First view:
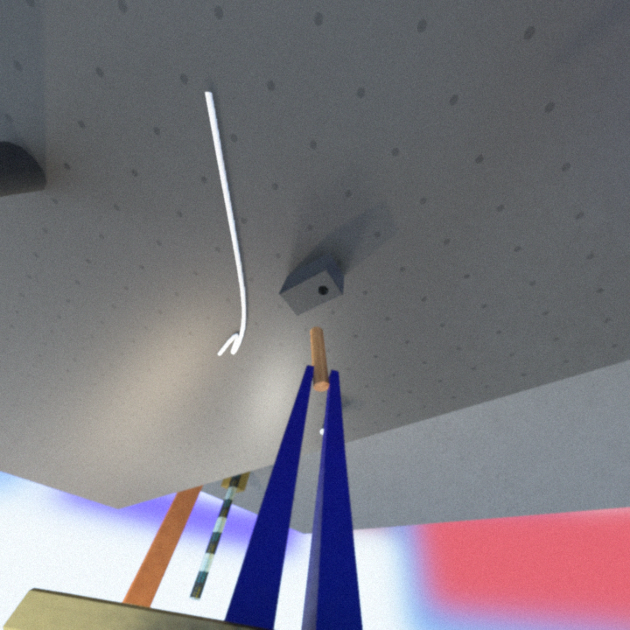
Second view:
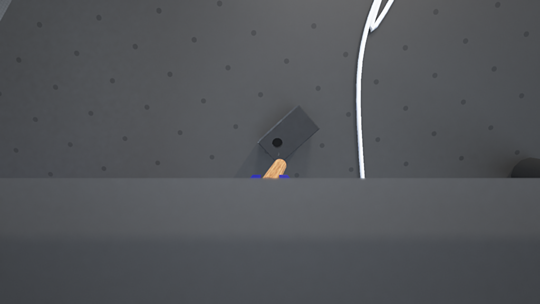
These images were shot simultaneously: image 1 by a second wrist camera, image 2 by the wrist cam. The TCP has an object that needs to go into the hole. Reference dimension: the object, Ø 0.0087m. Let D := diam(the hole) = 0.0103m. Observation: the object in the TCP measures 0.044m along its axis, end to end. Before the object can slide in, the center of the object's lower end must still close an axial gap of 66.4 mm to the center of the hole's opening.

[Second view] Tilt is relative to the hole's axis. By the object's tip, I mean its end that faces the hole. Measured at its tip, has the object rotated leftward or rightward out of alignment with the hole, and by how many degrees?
Rightward, 10°
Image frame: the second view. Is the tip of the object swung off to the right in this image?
Yes.
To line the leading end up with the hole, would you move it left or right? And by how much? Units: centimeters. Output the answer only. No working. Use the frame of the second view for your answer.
right, 0.05 cm
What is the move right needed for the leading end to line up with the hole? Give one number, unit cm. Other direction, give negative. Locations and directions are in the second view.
0.05
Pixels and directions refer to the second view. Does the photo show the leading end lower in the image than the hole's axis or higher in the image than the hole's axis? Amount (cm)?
lower, 0.72 cm
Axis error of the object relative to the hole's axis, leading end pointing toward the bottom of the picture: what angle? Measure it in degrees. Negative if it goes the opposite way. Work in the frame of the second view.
0
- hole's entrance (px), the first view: x=323, y=290
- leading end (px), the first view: x=316, y=331
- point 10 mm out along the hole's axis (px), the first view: x=322, y=296
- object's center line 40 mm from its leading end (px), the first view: x=321, y=380
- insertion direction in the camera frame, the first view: [0.10, -0.58, 0.81]
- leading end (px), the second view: x=279, y=165
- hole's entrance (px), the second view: x=277, y=143
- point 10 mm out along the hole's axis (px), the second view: x=277, y=144
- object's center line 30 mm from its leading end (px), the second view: x=272, y=177
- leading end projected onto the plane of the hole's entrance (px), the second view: x=276, y=150
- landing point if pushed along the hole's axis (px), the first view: x=325, y=284
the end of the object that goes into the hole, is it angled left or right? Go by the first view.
left
